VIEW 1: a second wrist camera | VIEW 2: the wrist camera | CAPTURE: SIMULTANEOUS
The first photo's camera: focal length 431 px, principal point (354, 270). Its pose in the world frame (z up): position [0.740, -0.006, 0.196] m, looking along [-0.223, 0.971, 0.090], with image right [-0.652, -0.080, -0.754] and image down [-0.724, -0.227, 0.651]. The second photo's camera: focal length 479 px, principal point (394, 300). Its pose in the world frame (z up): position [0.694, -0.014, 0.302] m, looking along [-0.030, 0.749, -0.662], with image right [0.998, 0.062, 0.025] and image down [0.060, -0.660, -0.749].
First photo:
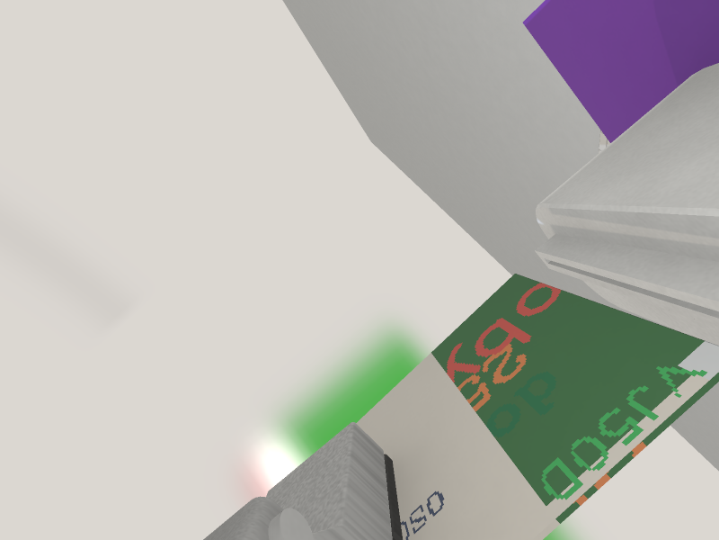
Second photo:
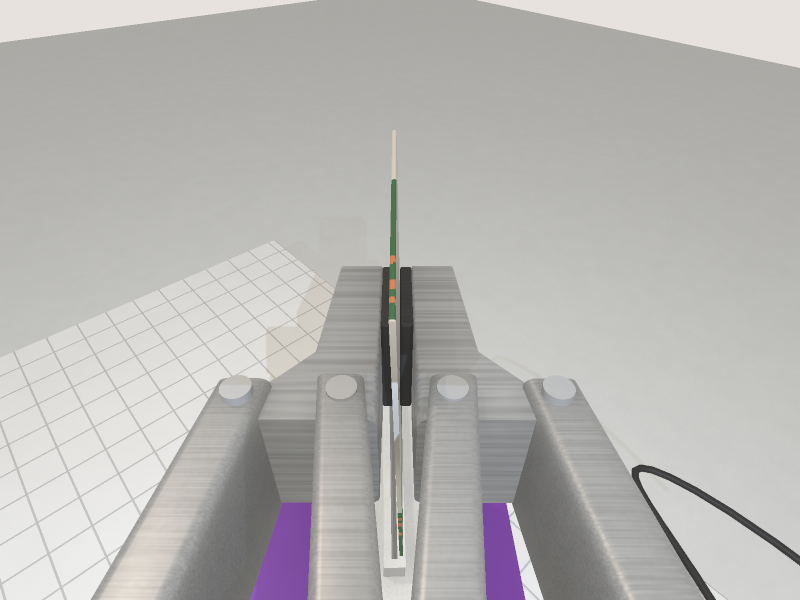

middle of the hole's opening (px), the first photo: (619, 283)
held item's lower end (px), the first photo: (588, 300)
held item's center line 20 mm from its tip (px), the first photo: (501, 380)
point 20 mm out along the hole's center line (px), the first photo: (527, 357)
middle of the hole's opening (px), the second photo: (392, 462)
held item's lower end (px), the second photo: (400, 456)
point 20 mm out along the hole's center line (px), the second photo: (394, 423)
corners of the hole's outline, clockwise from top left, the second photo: (389, 391), (393, 391), (397, 555), (391, 555)
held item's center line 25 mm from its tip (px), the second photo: (399, 407)
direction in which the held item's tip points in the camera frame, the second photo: [0.02, 0.72, 0.70]
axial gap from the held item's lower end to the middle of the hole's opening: 6.2 mm
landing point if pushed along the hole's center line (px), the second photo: (400, 467)
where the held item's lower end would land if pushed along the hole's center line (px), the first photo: (617, 276)
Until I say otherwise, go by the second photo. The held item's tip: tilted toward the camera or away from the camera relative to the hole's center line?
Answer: away
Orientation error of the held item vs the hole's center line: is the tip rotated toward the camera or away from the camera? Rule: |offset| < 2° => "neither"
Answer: away
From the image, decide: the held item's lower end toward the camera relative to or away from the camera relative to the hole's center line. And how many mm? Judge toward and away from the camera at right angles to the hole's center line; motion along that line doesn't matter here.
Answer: toward, 1.4 mm
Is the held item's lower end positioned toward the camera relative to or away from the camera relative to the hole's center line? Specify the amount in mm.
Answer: toward, 1.4 mm
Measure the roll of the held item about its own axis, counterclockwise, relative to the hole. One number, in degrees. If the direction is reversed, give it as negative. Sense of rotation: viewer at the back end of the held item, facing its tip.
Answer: -1
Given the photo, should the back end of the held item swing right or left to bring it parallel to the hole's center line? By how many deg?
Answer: right, 3°
